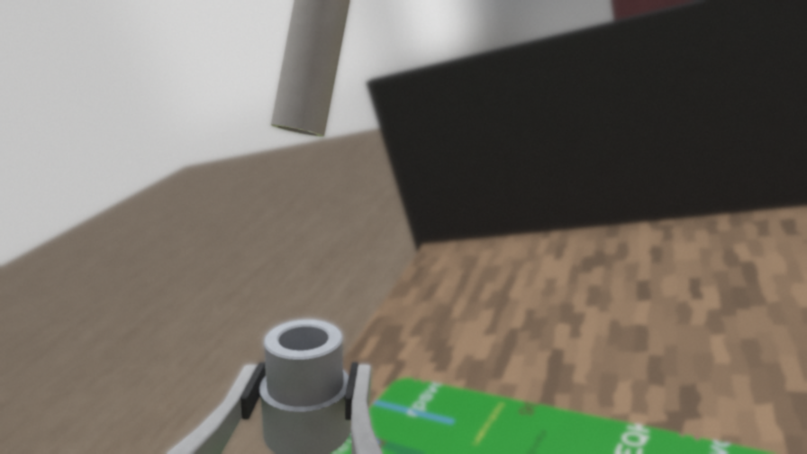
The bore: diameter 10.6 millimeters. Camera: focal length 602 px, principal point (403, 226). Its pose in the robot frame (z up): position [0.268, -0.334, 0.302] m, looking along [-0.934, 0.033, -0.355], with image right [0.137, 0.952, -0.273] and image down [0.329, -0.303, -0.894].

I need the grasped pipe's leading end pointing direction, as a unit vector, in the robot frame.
[0.27, -0.48, -0.83]
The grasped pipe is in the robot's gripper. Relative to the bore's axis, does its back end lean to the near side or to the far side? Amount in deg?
16 degrees to the far side
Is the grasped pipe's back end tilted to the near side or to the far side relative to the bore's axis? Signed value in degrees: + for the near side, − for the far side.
-16
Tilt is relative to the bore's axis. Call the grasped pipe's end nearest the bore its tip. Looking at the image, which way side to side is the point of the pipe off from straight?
Left
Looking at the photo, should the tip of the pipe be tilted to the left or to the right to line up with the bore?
To the right.
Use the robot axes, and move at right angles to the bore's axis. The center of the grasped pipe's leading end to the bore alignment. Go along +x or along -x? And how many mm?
3.9 mm -x
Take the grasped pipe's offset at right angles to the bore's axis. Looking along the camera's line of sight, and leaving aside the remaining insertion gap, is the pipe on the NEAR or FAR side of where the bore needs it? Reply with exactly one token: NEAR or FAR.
NEAR
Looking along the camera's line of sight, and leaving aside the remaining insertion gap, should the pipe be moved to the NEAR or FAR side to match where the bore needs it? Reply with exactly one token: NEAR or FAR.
FAR
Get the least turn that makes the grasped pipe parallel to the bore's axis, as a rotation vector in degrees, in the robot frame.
[12, 15, -5]
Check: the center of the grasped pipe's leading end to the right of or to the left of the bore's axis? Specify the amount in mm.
0.5 mm right
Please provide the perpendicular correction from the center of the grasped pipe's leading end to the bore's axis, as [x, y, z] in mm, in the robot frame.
[-3.9, -0.6, 0.2]
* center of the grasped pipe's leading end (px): (297, 131)
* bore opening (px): (303, 336)
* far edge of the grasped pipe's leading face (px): (296, 133)
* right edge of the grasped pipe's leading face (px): (324, 136)
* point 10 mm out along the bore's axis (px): (301, 294)
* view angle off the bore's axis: 61 degrees
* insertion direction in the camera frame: [-0.02, 0.94, 0.33]
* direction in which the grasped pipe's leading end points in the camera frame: [-0.19, 0.98, 0.02]
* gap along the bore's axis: 45.0 mm
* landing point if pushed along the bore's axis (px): (306, 346)
